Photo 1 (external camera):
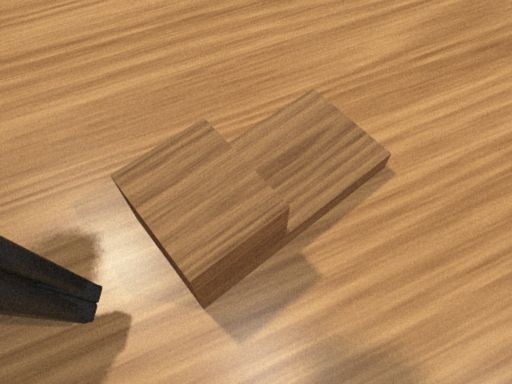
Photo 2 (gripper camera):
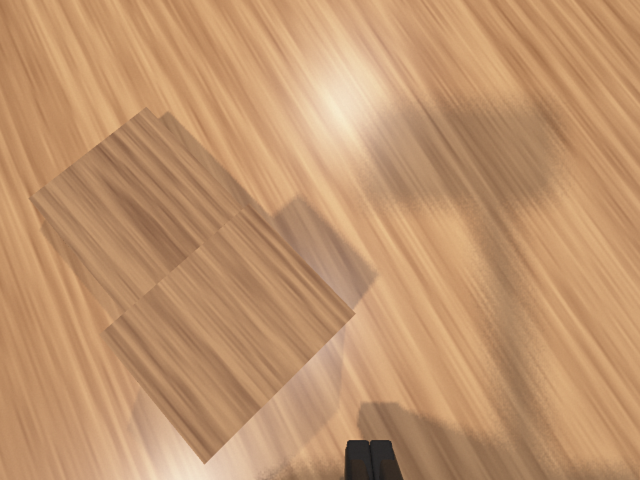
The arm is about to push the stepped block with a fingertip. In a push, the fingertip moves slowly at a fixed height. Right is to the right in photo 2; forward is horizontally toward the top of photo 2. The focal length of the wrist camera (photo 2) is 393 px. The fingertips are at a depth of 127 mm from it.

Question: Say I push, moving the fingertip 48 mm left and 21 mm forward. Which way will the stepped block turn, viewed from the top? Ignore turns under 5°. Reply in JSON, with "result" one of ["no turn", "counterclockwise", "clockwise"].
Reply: {"result": "clockwise"}

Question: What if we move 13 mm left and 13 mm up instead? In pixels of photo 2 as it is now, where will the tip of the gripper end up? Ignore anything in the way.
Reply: (329, 460)

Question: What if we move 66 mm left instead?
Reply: (164, 448)
